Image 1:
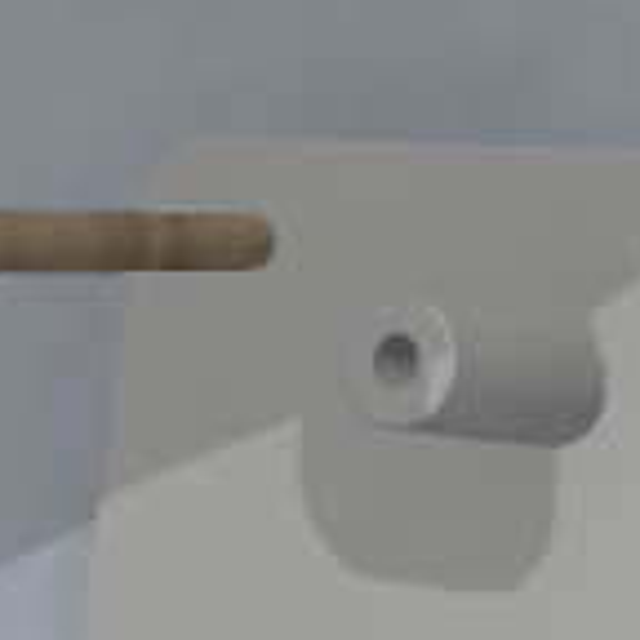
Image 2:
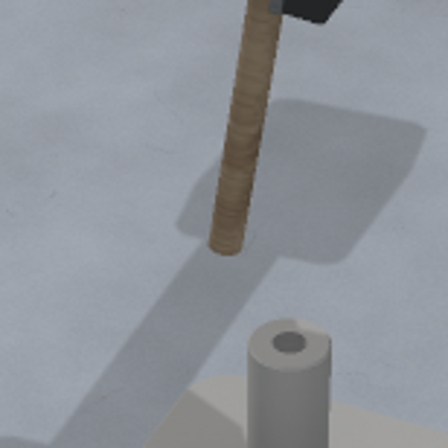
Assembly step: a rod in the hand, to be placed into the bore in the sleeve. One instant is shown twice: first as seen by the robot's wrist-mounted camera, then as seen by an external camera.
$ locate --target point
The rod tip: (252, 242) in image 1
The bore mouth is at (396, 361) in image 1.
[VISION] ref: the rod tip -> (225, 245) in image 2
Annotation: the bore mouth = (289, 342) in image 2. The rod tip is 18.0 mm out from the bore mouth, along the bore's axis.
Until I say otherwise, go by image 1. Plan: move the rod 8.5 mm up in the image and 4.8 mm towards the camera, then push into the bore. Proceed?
Not yet. That move goes the wrong way. Tilt the rod's rear end 7 degrees up in the image and 4 degrees away from the camera, pivoting on its leading end. Shift the rod 8.5 mm down in the image and 4.8 mm towards the camera. Then push it straight in.
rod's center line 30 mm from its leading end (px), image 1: (21, 242)
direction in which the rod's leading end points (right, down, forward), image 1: [0.64, 0.00, 0.77]
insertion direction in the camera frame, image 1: [0.67, 0.13, 0.73]
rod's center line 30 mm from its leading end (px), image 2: (255, 66)
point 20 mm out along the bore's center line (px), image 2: (292, 233)
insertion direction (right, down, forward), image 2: [0.03, 0.74, 0.67]
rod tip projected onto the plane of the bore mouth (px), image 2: (225, 343)
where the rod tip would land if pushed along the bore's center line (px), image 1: (371, 266)
